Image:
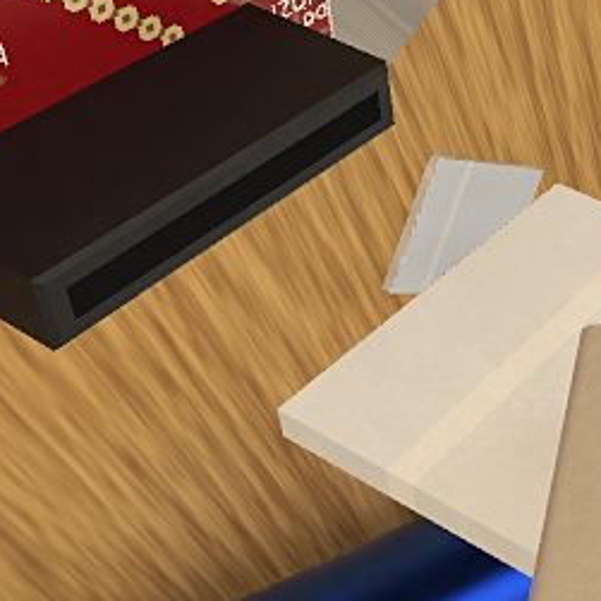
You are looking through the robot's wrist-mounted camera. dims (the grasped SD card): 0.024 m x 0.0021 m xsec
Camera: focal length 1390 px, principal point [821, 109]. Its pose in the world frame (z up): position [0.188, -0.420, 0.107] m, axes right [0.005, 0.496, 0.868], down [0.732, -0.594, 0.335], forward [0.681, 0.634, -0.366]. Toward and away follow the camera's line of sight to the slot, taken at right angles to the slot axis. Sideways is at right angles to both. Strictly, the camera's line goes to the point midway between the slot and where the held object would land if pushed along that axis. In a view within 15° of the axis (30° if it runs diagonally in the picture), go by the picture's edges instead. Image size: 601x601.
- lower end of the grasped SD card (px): [431, 295]
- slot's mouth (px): [240, 194]
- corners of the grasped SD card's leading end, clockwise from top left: [274, 407], [555, 181], [556, 206], [280, 434]
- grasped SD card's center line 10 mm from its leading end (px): [562, 360]
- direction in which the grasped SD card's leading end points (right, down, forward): [-0.87, -0.33, 0.37]
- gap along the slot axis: 15 mm
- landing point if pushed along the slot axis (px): [256, 208]
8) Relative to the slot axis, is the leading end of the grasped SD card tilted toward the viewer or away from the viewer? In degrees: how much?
0°
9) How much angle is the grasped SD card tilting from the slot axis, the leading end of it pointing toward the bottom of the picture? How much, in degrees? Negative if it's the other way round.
0
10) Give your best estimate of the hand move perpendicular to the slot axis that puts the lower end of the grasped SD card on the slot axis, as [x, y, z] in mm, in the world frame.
[-1.8, -0.6, 0.0]
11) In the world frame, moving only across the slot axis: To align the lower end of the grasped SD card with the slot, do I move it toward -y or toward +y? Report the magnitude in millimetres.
-y, 1 mm
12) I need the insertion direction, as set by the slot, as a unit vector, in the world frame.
[0.00, 0.00, -1.00]
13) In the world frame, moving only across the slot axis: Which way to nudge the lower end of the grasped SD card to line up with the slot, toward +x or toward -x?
-x
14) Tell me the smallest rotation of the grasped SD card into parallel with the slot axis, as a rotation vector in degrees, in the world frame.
[0, 1, 0]
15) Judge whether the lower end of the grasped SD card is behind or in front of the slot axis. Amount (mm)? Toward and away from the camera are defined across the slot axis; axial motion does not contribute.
behind, 2 mm
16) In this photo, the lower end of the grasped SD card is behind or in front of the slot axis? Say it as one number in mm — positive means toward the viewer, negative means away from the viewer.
-2
